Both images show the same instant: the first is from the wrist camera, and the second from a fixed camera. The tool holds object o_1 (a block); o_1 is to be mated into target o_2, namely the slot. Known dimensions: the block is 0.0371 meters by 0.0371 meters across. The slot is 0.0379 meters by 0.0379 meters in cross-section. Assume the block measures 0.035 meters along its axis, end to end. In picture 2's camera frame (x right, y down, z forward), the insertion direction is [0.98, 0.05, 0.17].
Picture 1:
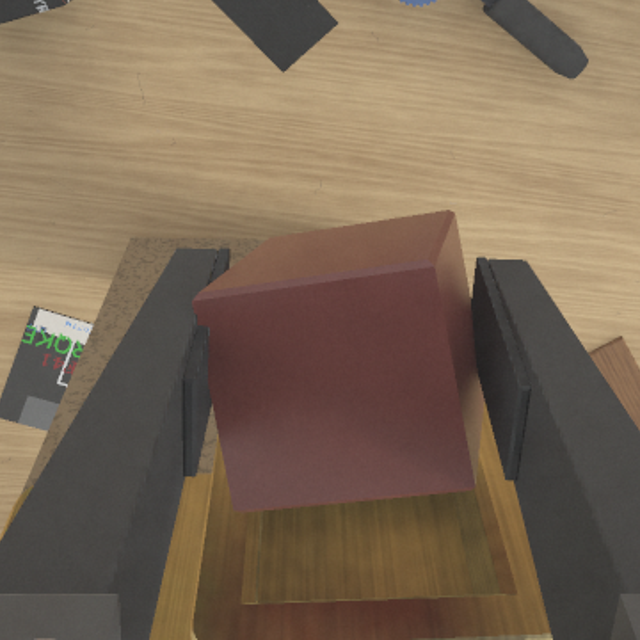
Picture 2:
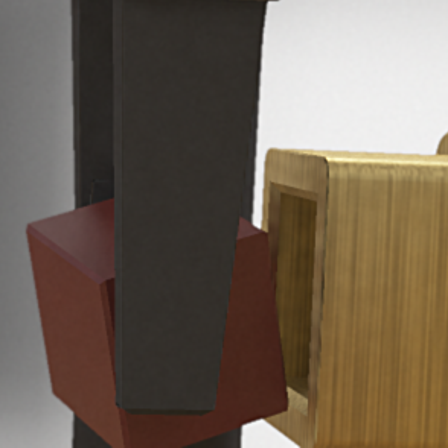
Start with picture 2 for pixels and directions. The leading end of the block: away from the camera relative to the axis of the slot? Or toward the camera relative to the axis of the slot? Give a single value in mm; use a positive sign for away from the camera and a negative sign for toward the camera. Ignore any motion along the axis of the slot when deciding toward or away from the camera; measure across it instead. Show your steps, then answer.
Picture 2: leading end at x=235, y=290, slot at x=287, y=293
Picture 1: leading end at x=374, y=444, slot at x=371, y=492
Let g be the gap along the axis, d the offset away from picture 2's camera, and s the offset downward in picture 2
s ≈ -0.1 mm
In picture 2 it looks 10.1 mm out along the axis: 0.97 g + 0.23 d = 10.1
In picture 1 it looks -0.1 mm across the axis (right is positive): 0.97 d - 0.23 s = -0.1
Solving: g = 10.4 mm, d = -0.1 mm
=> -0.1
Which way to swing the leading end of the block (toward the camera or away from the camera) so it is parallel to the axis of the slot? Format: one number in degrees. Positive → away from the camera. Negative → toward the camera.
-12
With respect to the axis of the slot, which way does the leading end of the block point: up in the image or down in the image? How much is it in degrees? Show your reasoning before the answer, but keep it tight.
Leading end at x=235, y=290
30 mm back along its center line: x=96, y=335
If it were straight, that would be at x=83, y=286
The difference has a component of 48.2 px down in the image
At about 5.24 px/mm, that's 48.2 / 5.24 = 9.2 mm
Its tail end leans asin(9.2 / 30) = 18° that way, so its leading end points up in the image
=> up, 18°
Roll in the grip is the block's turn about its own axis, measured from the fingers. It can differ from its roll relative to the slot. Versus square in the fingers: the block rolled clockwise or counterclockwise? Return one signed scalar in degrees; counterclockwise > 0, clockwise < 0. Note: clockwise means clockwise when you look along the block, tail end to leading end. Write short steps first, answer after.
Across its leading end, its midline runs from x=224, y=207 to x=246, y=372
Square in the fingers, that would run from x=214, y=204 to x=255, y=377
So it's rolled about 14° clockwise
=> -14
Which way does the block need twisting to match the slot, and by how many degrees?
Counterclockwise, 14°
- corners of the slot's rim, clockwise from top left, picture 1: x=266, y=419, x=458, y=418, x=502, y=584, x=255, y=592
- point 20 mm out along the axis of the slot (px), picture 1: x=379, y=396
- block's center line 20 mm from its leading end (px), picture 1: x=353, y=330
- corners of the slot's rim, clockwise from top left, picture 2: x=271, y=191, x=314, y=203, x=304, y=404, x=262, y=376
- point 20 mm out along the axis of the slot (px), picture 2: x=187, y=290
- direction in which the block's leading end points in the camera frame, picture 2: [0.89, -0.24, 0.38]
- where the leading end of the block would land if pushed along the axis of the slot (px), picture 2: x=287, y=292
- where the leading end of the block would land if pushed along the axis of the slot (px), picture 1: x=370, y=493
